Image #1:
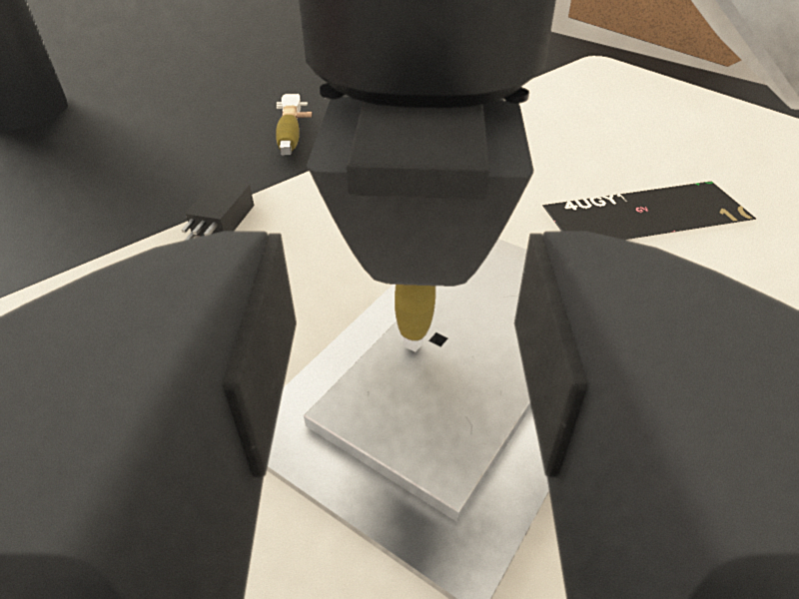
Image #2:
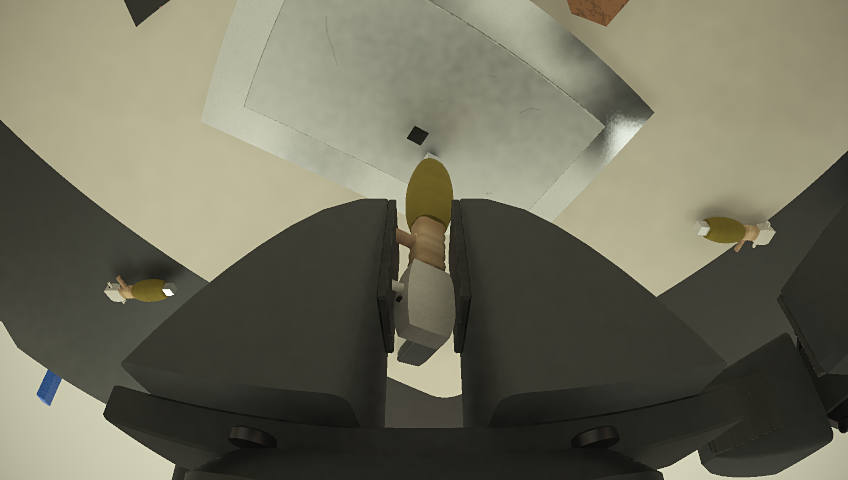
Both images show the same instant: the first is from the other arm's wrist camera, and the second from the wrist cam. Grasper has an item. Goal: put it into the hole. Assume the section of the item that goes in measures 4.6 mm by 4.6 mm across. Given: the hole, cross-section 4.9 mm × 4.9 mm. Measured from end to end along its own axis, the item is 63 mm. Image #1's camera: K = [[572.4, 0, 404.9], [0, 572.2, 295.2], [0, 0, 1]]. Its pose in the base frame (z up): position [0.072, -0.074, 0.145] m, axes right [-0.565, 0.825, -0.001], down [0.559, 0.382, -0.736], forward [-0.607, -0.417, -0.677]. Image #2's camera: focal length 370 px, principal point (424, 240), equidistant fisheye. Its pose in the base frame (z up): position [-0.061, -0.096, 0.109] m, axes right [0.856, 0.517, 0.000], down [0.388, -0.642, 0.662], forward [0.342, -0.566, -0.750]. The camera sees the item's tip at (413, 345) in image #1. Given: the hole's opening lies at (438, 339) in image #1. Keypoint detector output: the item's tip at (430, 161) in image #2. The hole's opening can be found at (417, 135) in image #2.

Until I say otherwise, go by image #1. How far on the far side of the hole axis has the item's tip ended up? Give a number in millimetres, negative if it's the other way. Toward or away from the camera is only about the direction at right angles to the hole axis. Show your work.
Image #1: tip at (413, 345), hole at (438, 339)
Image #2: tip at (430, 161), hole at (417, 135)
Let g be the gap along the axis, d the offset away from image #1's camera, and s the offset to the right in image #1
s ≈ -8.0 mm
In image #1 it looks -2.3 mm out along the axis: 0.68 g + 0.73 d + 0.02 s = -2.3
In image #2 it looks 4.2 mm across the axis (right is positive): -1.0 d - 0.04 s = 4.2
Solving: g = 1.0 mm, d = -3.9 mm
Answer: -3.9
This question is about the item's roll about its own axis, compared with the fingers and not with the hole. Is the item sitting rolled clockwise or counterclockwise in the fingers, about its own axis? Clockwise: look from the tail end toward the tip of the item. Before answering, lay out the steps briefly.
Across its tip, its midline runs from (407, 342) to (419, 348)
Square in the fingers, that would run from (406, 344) to (420, 345)
So it's rolled about 30° clockwise
Answer: Clockwise
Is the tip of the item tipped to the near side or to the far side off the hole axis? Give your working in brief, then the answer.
If it were straight, the item would be seen about 42° from end-on
It's seen about 44° from end-on
Its tail end leans 44 - 42 = 2° to the far side, so its tip points to the near side
Answer: Near side
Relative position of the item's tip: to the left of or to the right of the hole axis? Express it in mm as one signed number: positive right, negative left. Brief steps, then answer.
Tip at (413, 345), hole at (438, 339)
Gap along the axis ≈ 1.1 mm
Pushed straight in, it lands at (413, 347)
Its miss has a component of 24.8 px left
Scale that way ≈ 3.11 px/mm
Offset = 24.8 / 3.11 = 8.0 mm
Answer: -8.0
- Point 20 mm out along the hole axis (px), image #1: (440, 294)
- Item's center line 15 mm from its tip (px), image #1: (414, 310)
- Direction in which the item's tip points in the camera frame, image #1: [-0.02, 0.76, 0.65]
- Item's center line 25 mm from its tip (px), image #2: (428, 208)
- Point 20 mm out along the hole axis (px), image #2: (416, 170)
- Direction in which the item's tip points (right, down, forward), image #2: [0.03, -0.65, 0.76]
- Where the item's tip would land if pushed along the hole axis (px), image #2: (430, 159)
